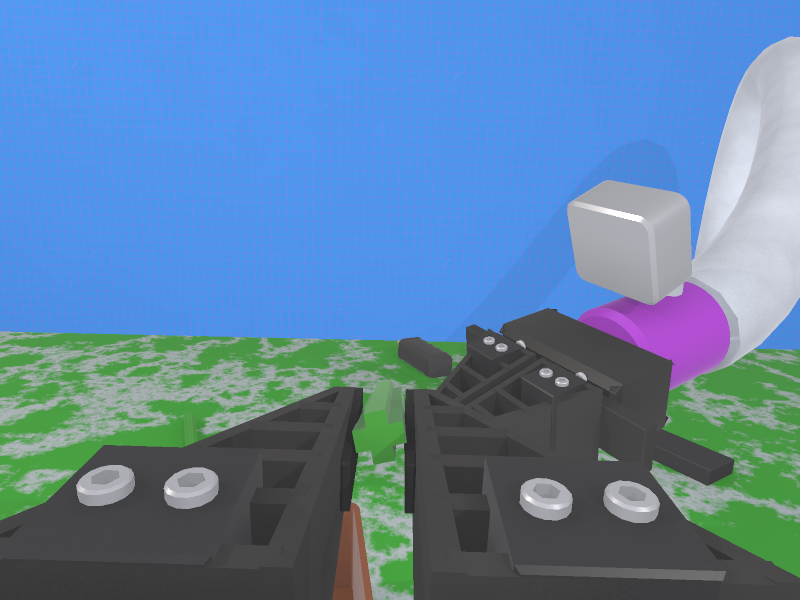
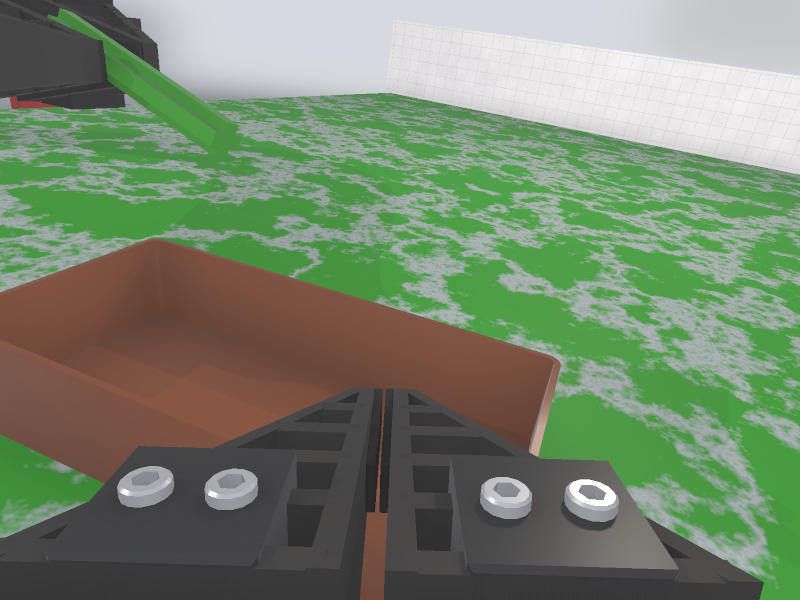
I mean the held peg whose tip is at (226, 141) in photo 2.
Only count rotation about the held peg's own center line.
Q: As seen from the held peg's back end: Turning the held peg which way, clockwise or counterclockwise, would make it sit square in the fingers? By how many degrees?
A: clockwise, 13°
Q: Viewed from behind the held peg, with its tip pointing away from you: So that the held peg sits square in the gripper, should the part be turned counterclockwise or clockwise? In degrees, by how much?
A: clockwise, 13°
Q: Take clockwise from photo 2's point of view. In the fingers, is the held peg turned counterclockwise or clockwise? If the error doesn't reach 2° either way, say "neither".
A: clockwise
